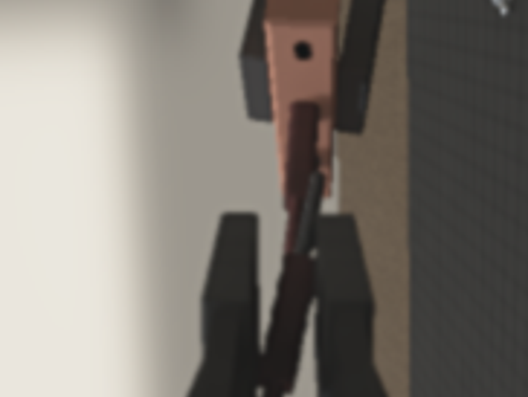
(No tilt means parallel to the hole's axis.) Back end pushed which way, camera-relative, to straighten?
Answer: Away from the camera.
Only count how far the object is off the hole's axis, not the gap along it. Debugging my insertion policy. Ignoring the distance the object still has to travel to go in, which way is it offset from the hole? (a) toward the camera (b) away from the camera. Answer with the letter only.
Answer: b
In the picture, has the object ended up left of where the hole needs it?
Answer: No
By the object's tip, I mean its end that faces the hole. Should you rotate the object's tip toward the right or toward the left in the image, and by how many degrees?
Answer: Toward the left, 7.4°
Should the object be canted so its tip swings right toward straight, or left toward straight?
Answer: Left
